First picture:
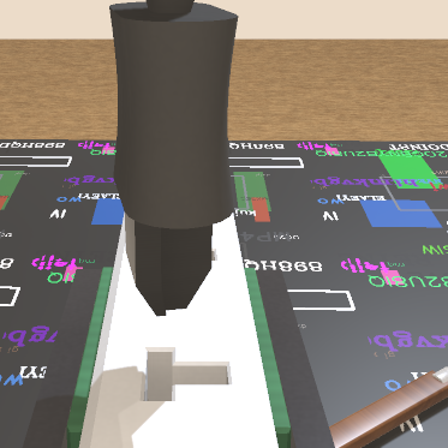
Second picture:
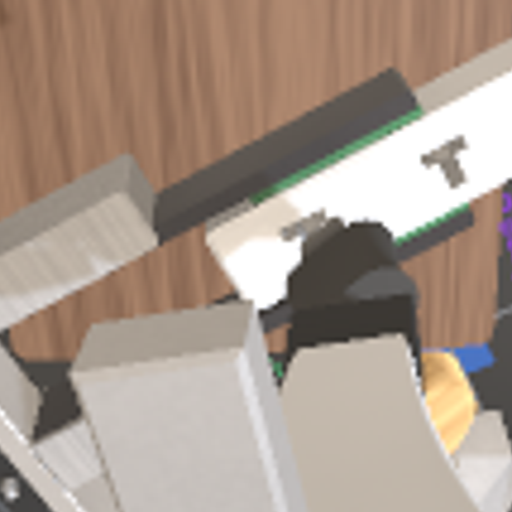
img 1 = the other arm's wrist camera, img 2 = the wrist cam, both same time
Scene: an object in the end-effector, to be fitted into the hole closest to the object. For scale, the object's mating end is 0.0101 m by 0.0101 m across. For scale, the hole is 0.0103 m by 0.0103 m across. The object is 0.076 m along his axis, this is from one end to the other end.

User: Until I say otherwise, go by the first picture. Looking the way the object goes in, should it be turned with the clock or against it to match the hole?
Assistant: With it
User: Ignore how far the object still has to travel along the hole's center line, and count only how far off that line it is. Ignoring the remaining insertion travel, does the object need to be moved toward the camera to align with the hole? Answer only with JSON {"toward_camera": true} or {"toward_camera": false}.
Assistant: {"toward_camera": true}
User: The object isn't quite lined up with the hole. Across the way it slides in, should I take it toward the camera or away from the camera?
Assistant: toward
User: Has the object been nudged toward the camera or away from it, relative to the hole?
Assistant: Away from it
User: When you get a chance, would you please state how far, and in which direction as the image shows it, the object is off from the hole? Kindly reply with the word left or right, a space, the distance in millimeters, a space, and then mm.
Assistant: left 2.2 mm
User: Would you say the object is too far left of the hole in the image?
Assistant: Yes
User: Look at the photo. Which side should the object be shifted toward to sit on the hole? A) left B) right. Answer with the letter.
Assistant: B
